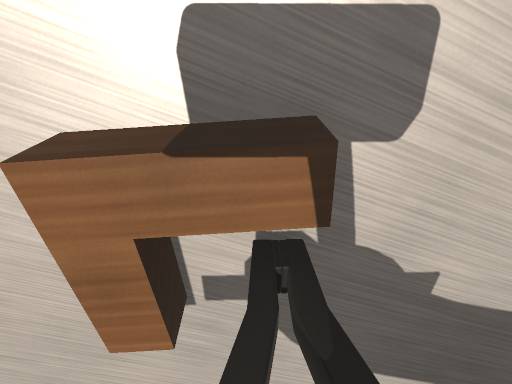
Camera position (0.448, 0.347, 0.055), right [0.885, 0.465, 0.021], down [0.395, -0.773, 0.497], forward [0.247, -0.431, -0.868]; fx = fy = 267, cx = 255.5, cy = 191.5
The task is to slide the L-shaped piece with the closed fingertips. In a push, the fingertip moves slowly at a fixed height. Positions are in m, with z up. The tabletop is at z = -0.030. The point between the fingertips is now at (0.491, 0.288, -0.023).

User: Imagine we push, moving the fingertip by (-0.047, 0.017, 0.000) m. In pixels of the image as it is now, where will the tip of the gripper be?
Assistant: (176, 167)

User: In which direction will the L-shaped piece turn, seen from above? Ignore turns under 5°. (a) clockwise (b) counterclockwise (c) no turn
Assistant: b

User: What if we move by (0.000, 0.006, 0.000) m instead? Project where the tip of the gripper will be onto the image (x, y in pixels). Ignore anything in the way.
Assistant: (285, 241)

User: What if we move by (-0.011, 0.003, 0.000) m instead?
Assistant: (255, 237)

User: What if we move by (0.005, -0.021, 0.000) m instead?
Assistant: (264, 289)

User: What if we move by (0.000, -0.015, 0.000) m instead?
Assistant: (259, 276)
